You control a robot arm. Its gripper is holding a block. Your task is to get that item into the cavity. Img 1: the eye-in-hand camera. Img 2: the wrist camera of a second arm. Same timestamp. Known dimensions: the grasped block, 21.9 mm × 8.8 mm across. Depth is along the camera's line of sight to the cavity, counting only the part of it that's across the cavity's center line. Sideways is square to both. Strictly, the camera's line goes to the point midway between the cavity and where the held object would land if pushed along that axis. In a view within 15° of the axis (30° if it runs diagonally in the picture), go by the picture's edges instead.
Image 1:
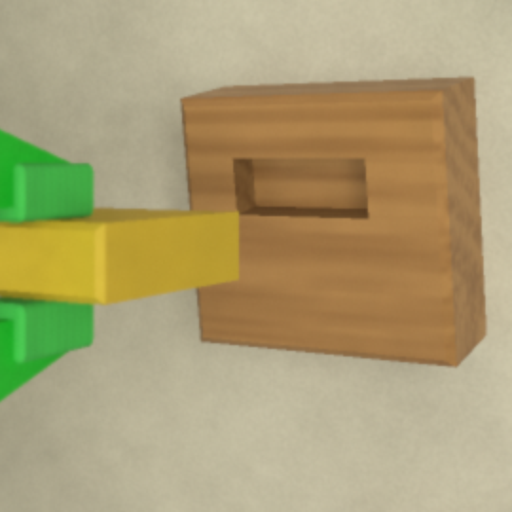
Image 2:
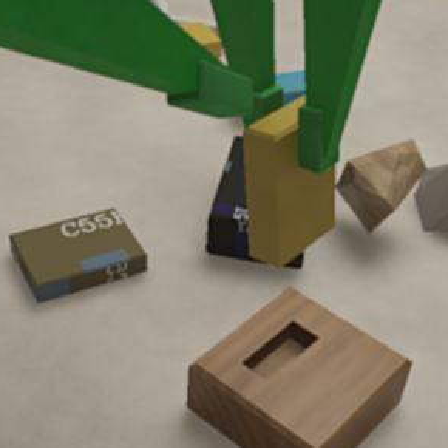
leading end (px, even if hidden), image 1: (168, 241)
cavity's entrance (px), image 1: (298, 187)
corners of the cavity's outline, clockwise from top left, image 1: (232, 157), (365, 157), (368, 219), (237, 215)
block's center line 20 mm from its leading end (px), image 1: (86, 251)
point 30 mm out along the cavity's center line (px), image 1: (213, 228)
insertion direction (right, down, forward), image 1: [0.56, -0.17, 0.81]
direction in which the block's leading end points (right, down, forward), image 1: [0.57, 0.00, 0.82]
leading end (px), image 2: (293, 243)
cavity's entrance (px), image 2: (281, 350)
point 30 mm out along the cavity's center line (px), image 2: (294, 267)
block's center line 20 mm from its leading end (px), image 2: (291, 169)
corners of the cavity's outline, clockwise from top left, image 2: (240, 363), (292, 320), (320, 337), (268, 382)
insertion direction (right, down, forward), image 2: [-0.07, 0.74, 0.67]
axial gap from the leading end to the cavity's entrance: 39 mm
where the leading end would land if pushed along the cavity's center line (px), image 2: (276, 354)
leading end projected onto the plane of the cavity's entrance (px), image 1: (285, 187)
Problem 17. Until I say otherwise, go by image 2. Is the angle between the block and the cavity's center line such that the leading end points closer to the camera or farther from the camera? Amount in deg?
5 degrees closer
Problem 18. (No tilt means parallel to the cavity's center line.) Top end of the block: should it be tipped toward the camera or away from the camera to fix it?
toward
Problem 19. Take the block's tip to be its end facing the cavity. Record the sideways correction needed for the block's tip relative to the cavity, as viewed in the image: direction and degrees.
Left, 8°
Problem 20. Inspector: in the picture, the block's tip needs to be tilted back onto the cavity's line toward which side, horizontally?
Left
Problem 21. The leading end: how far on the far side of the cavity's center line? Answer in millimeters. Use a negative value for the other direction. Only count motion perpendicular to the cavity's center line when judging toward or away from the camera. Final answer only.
-2
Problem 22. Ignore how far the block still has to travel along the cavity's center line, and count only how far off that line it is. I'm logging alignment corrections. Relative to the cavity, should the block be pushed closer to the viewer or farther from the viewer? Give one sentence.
It should be pushed farther from the viewer.
